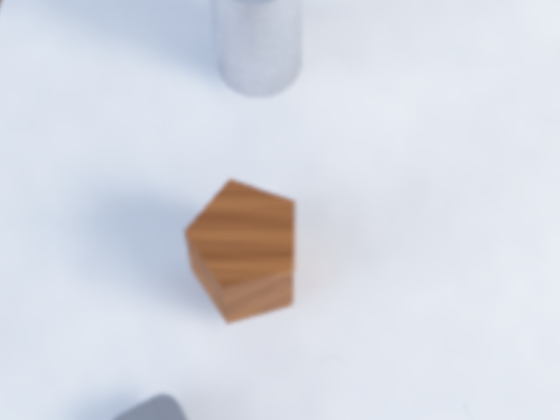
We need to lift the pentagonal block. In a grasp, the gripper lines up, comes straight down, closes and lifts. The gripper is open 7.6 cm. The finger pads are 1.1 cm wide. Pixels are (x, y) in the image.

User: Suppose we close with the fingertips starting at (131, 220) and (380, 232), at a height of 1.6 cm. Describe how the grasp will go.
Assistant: It's held firmly, and lifts cleanly.
